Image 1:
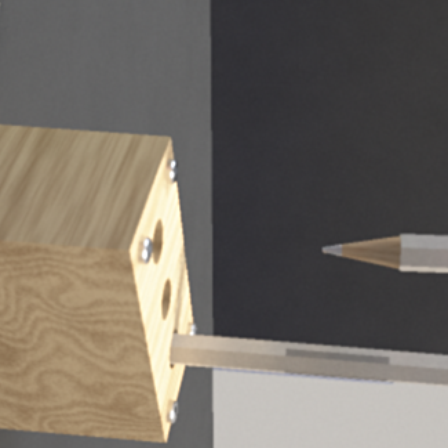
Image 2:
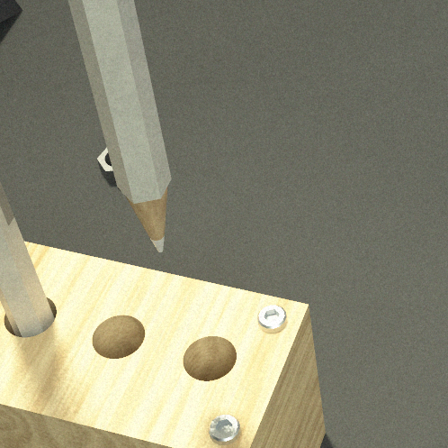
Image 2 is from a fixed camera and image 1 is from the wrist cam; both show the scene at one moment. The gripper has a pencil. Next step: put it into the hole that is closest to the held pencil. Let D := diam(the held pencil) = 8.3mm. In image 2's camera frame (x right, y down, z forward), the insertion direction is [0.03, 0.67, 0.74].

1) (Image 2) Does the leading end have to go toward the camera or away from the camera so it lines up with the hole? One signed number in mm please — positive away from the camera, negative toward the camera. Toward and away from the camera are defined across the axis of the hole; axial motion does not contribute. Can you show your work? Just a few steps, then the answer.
Image 2: leading end at [160, 250], hole at [209, 358]
Image 1: leading end at [322, 249], hole at [157, 241]
Let g be the gap along the axis, d the offset away from image 2's camera, and s the offset to the right in image 2
s ≈ -3.6 mm
In image 2 it looks 19.2 mm out along the axis: 0.57 g + 0.82 d + 0.01 s = 19.2
In image 1 it looks 35.8 mm out along the axis: 0.97 g - 0.04 d - 0.23 s = 35.8
Solving: g = 36.0 mm, d = -1.6 mm
=> 1.6
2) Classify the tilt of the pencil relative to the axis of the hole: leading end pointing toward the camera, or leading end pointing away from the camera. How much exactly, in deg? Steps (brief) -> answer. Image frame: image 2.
If it were straight, the pencil would be seen about 40° from end-on
It's seen about 38° from end-on
Its tail end leans 40 - 38 = 2° toward the camera, so its leading end points away from the camera
=> away, 2°
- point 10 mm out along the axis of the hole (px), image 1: [203, 245]
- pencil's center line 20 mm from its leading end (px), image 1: [413, 253]
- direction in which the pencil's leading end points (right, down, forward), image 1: [-1.00, -0.04, 0.05]
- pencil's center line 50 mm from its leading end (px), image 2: [107, 24]
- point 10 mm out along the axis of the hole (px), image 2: [202, 327]
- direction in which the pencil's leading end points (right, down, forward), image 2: [0.00, 0.65, 0.76]
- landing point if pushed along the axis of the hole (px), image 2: [192, 371]
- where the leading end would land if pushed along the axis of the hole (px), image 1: [162, 237]
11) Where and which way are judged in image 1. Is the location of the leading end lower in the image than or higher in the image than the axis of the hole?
higher
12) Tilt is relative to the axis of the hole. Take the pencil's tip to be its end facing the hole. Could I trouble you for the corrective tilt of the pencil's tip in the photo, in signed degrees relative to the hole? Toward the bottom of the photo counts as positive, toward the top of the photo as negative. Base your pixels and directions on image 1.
-2°
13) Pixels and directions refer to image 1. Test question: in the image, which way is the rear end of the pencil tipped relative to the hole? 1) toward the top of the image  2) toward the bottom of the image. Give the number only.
1
